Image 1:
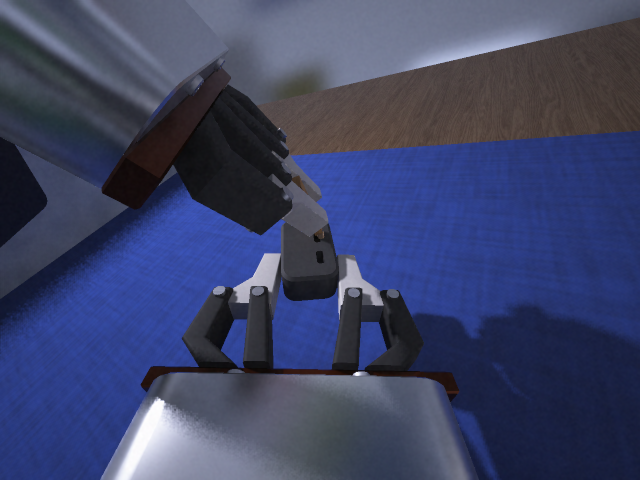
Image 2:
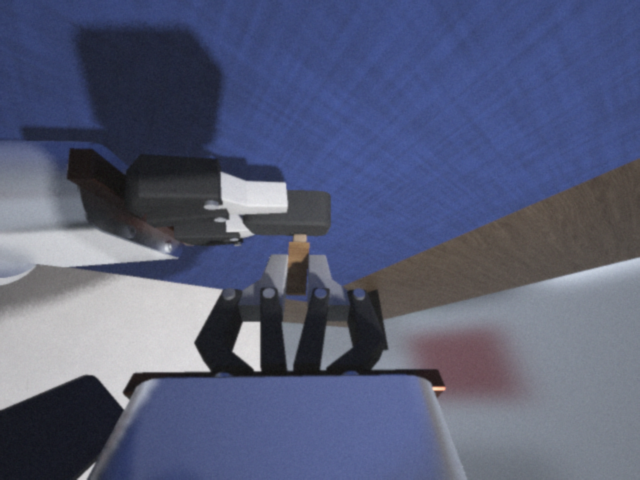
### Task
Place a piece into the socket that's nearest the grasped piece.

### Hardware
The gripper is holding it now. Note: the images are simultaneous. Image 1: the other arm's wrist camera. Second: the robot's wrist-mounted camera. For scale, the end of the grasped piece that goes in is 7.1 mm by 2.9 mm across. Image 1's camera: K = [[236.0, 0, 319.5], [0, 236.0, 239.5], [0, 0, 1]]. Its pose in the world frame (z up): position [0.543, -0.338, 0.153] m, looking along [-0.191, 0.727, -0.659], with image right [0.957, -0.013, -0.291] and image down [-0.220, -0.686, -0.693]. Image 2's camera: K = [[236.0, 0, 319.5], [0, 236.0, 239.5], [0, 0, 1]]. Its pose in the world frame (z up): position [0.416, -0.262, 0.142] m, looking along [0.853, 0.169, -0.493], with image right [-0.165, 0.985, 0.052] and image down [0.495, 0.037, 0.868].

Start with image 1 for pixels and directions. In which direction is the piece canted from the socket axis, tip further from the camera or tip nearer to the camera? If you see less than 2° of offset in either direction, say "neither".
Further
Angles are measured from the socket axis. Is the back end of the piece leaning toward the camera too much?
Yes
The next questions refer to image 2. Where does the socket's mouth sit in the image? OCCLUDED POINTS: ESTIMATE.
[298, 233]
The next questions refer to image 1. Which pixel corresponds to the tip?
[320, 233]
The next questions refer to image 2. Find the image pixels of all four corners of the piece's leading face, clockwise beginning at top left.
[292, 234], [306, 234], [306, 237], [293, 237]
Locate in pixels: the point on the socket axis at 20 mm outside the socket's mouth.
[297, 272]
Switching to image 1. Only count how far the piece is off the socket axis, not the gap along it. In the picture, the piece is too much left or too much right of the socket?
Too much right
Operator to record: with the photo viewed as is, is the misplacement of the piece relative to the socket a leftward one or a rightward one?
Rightward
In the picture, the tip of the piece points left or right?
right
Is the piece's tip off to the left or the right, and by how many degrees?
The right, 20°
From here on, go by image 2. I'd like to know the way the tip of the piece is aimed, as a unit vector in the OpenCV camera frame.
[0.01, -0.85, 0.53]
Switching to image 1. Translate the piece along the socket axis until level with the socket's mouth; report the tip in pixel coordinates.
[320, 235]
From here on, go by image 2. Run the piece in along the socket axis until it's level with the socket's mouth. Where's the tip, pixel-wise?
[299, 234]
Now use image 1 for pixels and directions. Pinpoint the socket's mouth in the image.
[317, 236]
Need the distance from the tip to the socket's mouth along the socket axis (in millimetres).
1 mm
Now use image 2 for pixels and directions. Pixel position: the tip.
[299, 235]
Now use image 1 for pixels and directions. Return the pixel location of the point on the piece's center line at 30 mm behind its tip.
[297, 185]
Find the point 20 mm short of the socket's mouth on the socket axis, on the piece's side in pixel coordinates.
[317, 202]
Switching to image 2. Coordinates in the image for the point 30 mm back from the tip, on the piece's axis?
[296, 291]
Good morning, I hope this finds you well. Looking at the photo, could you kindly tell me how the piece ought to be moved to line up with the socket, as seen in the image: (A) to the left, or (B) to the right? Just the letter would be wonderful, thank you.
A
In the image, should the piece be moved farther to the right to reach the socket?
No
